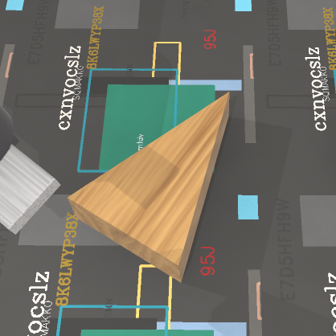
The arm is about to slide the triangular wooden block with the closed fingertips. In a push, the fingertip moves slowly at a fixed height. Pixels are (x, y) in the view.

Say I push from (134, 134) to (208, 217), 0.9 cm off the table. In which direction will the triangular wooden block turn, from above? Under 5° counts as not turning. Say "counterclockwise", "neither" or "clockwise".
clockwise
